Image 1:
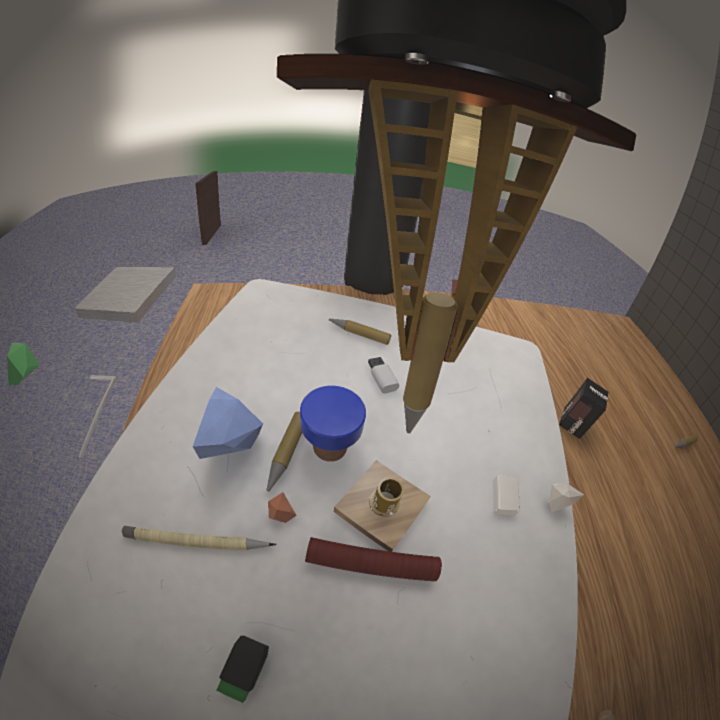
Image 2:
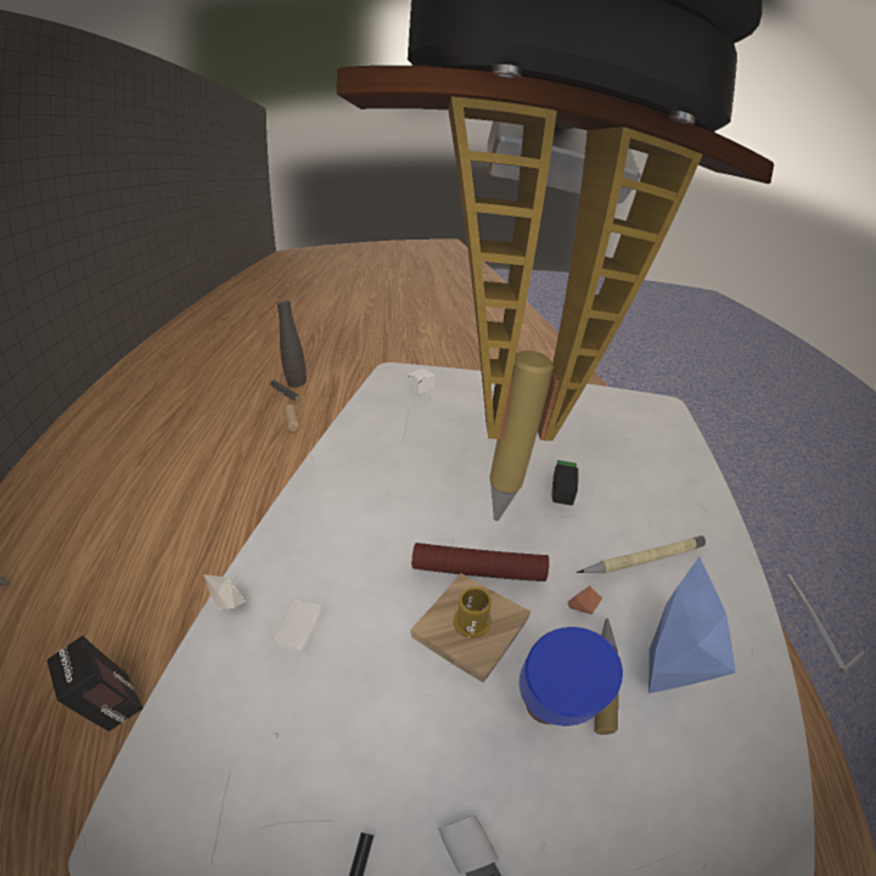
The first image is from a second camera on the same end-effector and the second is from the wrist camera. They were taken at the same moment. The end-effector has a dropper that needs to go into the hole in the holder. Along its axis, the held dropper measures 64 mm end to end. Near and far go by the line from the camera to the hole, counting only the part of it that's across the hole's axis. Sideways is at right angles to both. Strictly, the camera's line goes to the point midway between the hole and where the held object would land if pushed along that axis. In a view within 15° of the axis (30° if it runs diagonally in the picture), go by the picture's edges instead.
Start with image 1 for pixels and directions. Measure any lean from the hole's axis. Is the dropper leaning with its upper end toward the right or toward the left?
Its upper end is leaning toward the left.
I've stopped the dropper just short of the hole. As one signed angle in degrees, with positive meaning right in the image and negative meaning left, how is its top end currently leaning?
-5°
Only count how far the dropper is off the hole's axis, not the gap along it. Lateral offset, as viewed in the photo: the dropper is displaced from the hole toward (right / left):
Left
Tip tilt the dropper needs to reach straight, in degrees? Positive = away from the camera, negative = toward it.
+2°
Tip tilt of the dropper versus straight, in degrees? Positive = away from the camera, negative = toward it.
-2°
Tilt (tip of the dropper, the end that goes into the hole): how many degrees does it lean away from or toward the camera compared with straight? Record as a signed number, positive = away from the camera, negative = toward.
-2°
